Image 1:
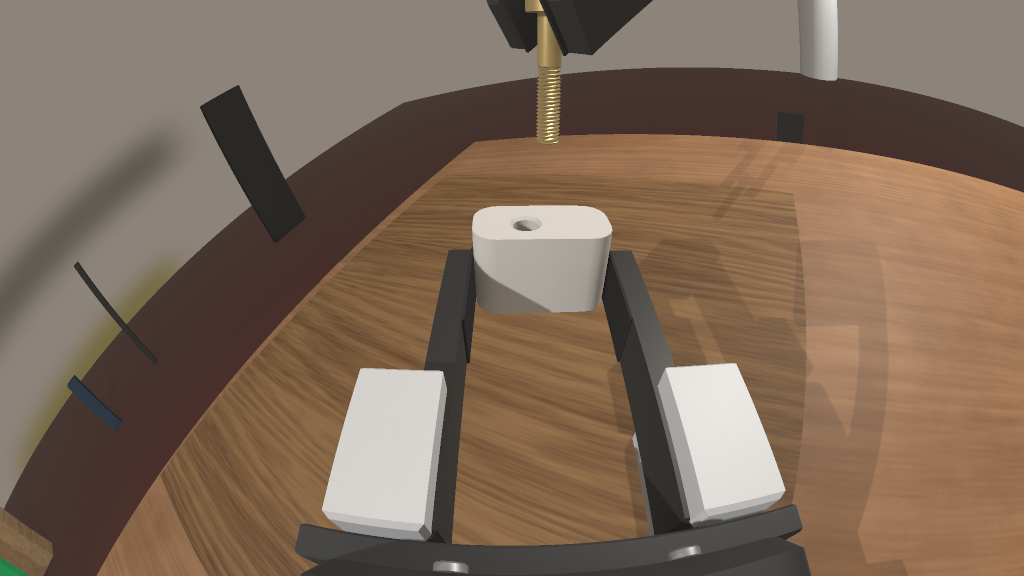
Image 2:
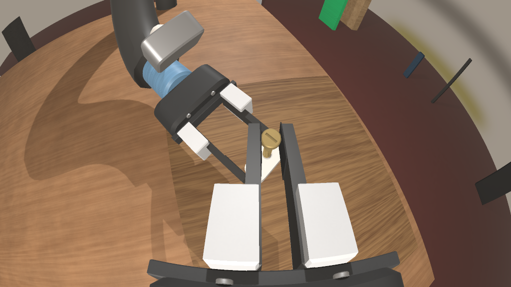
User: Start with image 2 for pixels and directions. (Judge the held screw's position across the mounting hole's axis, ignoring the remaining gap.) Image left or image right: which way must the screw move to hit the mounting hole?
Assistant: Image right

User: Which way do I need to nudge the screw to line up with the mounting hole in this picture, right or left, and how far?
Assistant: Right, 2.0 mm

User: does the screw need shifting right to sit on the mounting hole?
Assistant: yes

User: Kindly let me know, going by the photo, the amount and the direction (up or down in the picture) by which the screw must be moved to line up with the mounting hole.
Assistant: Up, 5.3 mm

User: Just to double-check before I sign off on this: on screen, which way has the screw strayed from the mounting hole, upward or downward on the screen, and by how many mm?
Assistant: Downward, 5.3 mm
